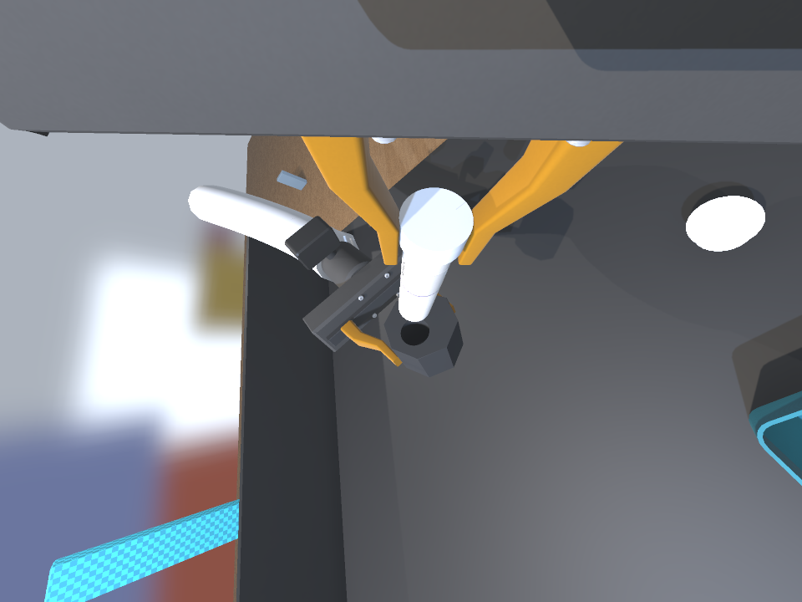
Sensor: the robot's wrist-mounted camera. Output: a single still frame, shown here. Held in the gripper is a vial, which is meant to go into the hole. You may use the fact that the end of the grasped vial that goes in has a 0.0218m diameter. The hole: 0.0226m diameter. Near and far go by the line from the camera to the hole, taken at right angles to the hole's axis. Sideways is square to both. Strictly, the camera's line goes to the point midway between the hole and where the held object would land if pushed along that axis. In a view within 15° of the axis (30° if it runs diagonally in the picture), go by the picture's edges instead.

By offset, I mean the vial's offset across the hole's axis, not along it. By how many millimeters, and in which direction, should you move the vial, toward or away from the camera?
2 mm toward the camera
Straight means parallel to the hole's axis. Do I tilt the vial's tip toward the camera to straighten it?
Yes.
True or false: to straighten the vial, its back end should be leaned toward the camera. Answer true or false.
false
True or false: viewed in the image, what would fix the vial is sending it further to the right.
False
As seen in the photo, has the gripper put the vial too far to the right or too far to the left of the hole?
It has put it too far to the right.
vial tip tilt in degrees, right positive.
-11
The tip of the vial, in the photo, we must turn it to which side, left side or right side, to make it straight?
right
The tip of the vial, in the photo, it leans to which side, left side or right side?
left
